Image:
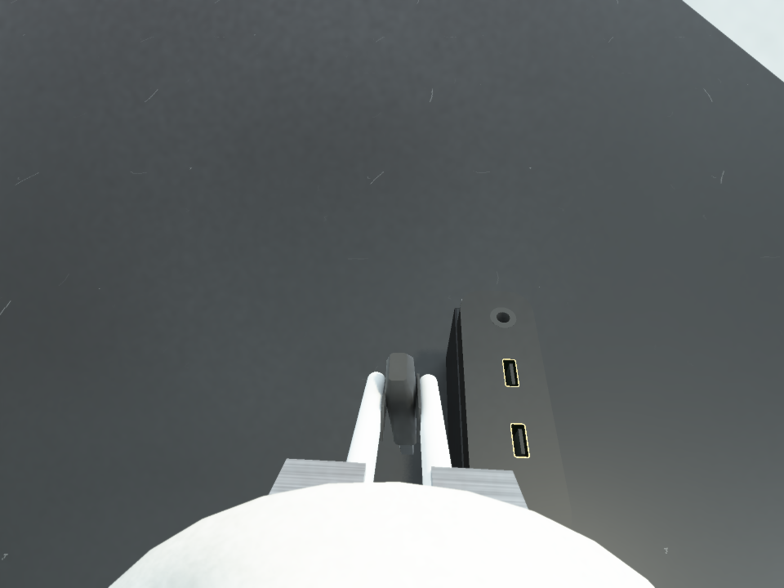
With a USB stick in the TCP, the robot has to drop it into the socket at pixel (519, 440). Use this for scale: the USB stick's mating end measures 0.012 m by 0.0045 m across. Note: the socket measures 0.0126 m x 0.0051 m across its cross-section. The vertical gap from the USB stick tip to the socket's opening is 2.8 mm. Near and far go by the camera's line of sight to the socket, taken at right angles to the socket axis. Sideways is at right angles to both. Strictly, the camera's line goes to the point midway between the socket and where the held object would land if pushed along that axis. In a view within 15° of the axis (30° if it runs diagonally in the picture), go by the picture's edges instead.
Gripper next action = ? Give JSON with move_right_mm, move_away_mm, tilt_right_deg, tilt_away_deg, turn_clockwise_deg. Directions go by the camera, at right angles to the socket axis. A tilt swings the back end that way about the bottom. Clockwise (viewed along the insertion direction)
{"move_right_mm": 38.7, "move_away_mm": 16.3, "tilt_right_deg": 4, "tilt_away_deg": 3, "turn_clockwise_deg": 0}
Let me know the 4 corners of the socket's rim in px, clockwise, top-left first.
[510, 423], [524, 424], [529, 457], [515, 456]
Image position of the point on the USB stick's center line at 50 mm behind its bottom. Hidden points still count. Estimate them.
[398, 370]
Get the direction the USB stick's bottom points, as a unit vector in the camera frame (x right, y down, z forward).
[0.08, 0.63, 0.77]
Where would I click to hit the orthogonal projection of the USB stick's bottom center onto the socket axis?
[521, 437]
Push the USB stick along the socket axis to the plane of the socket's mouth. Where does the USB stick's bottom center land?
[407, 441]
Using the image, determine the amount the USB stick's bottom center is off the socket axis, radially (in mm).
42.0 mm
